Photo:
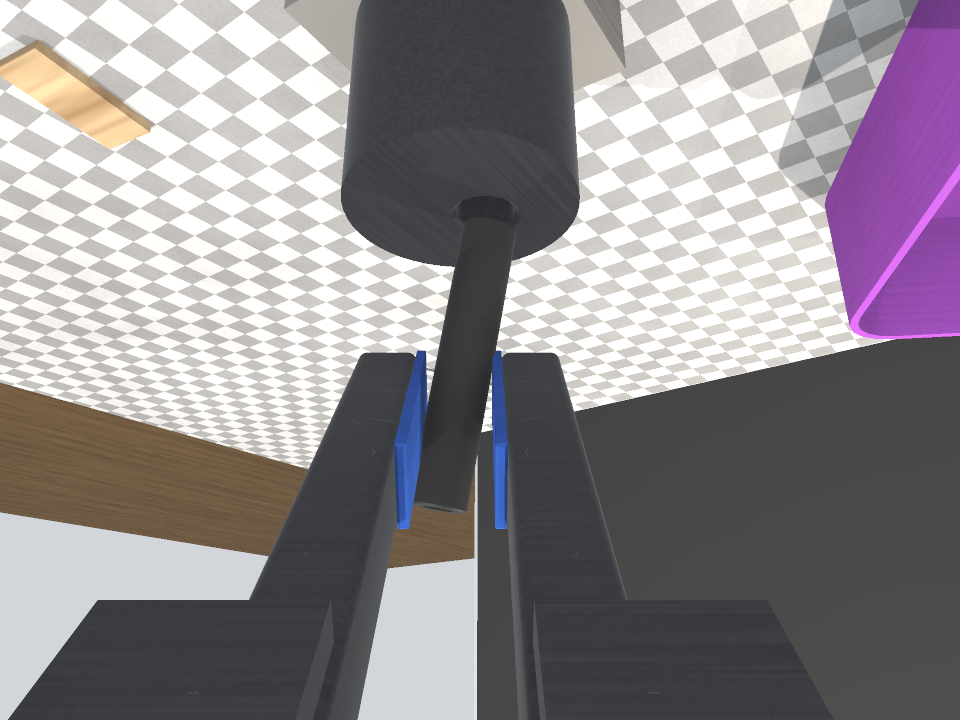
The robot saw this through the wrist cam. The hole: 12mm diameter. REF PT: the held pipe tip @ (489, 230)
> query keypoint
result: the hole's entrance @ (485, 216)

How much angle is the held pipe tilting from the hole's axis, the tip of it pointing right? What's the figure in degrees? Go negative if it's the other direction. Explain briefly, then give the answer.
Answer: Tip at (489, 230)
50 mm back along its center line: (444, 472)
If it were straight, that would be at (490, 469)
The difference has a component of 47.3 px left
At about 5.48 px/mm, that's 47.3 / 5.48 = 8.6 mm
Its tail end leans asin(8.6 / 50) = 10° that way, so its tip points right
Answer: 10

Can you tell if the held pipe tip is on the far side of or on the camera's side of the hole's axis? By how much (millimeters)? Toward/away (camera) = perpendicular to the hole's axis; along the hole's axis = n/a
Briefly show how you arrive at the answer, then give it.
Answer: Tip at (489, 230), hole at (485, 216)
Gap along the axis ≈ 3.6 mm
Pushed straight in, it lands at (489, 215)
Its miss has a component of 0.8 px towards the camera
Scale that way ≈ 2.74 px/mm
Offset = 0.8 / 2.74 = 0.3 mm
Answer: camera's side, 0.3 mm

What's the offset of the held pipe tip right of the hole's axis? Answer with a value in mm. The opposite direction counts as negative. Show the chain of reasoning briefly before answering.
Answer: Tip at (489, 230), hole at (485, 216)
Gap along the axis ≈ 3.6 mm
Pushed straight in, it lands at (489, 215)
Its miss has a component of 4.2 px right
Scale that way ≈ 4.86 px/mm
Offset = 4.2 / 4.86 = 0.9 mm
Answer: 0.9

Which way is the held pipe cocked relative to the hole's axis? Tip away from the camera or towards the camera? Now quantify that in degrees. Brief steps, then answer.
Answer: If it were straight, the held pipe would be seen about 57° from end-on
It's seen about 65° from end-on
Its tail end leans 65 - 57 = 8° away from the camera, so its tip points towards the camera
Answer: towards, 8°

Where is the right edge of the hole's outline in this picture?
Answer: (514, 216)

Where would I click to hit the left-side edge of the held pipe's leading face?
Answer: (463, 226)

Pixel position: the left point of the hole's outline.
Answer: (456, 216)

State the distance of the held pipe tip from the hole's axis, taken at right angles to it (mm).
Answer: 0.9 mm
